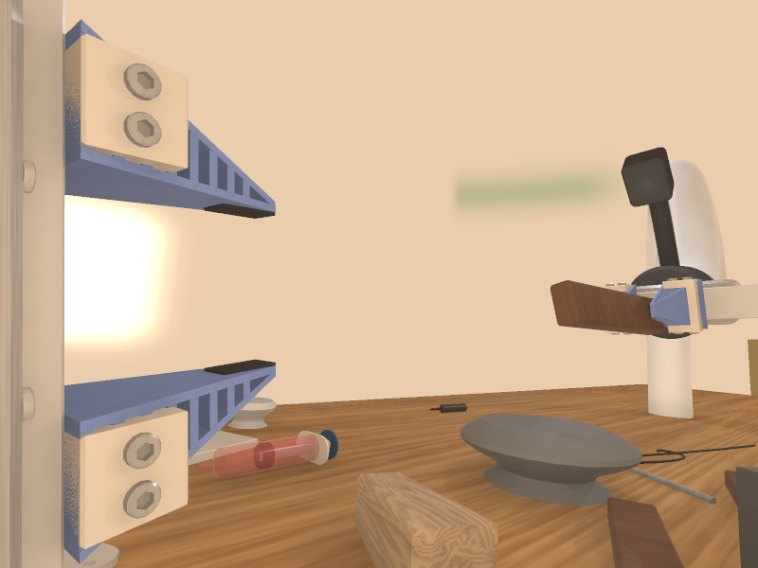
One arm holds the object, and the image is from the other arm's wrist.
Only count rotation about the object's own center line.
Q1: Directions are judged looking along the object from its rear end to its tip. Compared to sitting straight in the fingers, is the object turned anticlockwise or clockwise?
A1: clockwise
